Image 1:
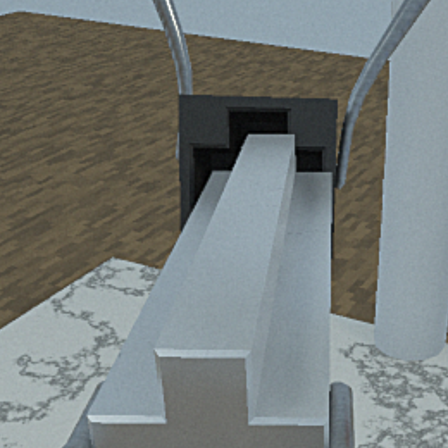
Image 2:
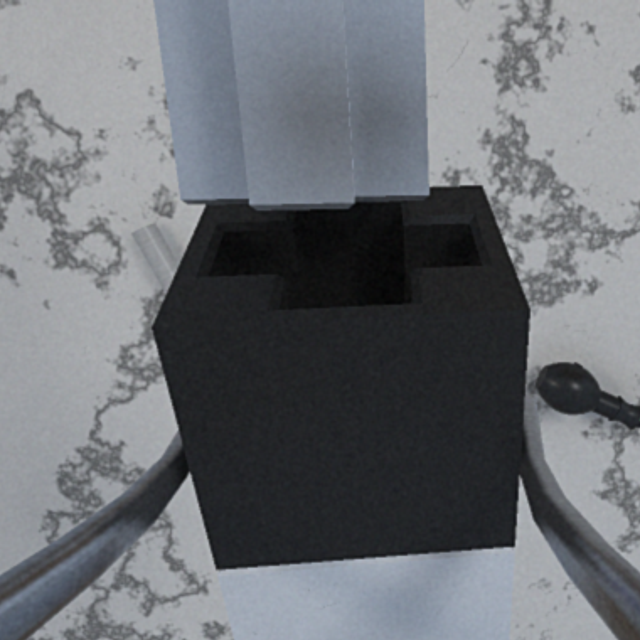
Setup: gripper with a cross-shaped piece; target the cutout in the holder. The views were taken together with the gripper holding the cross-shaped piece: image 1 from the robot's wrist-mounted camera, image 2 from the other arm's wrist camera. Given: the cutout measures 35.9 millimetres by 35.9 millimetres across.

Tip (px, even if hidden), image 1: [273, 193]
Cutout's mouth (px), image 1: [257, 179]
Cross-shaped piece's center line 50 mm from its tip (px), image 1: [257, 258]
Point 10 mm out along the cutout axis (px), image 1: [254, 178]
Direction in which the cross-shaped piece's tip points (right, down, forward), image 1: [0.01, -0.50, 0.87]
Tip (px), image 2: [310, 199]
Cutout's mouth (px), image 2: [347, 242]
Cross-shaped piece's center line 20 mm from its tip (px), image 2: [297, 38]
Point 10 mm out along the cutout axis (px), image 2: [341, 170]
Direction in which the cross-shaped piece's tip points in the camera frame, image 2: [0.01, 0.94, 0.35]
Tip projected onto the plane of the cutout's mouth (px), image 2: [314, 233]
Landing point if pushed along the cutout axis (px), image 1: [274, 193]
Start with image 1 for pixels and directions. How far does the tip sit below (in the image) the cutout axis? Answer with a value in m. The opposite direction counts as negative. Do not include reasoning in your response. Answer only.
0.004
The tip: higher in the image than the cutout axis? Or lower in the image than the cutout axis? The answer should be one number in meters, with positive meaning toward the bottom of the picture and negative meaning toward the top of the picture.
0.004
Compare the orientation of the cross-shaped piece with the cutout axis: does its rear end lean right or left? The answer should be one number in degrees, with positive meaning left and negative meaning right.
1
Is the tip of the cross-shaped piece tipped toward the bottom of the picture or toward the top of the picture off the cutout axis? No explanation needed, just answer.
Up
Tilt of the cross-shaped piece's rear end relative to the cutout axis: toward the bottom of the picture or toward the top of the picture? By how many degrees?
Down, 16°
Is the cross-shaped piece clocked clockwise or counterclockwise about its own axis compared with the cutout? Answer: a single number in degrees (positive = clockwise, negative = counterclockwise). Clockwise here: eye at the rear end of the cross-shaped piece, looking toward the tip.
-1
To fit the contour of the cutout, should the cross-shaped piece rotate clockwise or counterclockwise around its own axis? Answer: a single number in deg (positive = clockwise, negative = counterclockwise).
1
